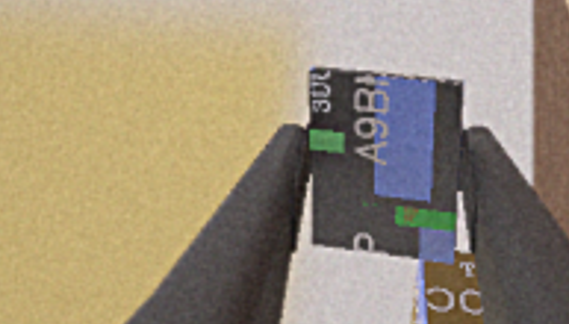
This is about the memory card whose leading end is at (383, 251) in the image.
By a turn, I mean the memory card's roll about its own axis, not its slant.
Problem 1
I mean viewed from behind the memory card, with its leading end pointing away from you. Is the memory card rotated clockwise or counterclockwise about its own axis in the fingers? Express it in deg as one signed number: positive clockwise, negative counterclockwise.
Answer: +11
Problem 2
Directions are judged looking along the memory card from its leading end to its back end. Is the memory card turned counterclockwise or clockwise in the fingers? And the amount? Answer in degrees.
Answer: 11 degrees counterclockwise
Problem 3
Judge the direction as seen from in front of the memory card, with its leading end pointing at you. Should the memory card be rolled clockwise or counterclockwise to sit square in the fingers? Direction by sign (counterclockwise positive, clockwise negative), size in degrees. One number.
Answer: -11
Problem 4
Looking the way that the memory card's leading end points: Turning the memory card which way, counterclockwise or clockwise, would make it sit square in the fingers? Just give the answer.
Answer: counterclockwise
